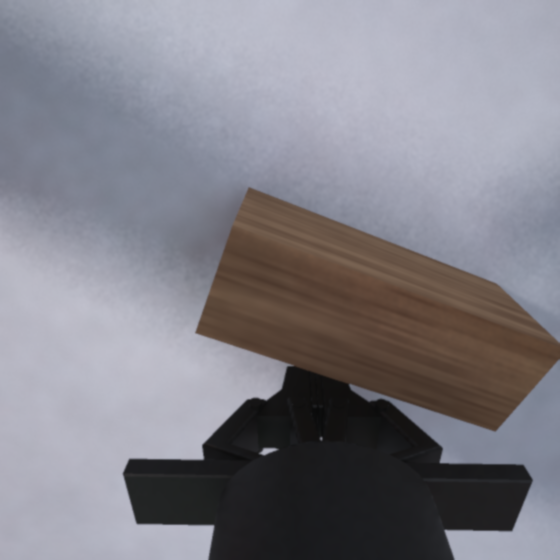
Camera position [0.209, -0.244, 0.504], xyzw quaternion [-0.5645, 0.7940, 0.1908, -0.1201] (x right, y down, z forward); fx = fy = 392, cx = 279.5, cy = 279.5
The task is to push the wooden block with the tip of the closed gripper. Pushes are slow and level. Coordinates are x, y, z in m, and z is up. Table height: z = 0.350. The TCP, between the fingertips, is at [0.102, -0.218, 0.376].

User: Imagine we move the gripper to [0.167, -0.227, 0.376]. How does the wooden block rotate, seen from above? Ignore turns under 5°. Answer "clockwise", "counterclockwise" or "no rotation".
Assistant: clockwise

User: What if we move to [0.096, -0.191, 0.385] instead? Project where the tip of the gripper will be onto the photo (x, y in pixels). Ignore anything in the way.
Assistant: [256, 422]

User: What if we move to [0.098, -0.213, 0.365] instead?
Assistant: [305, 374]
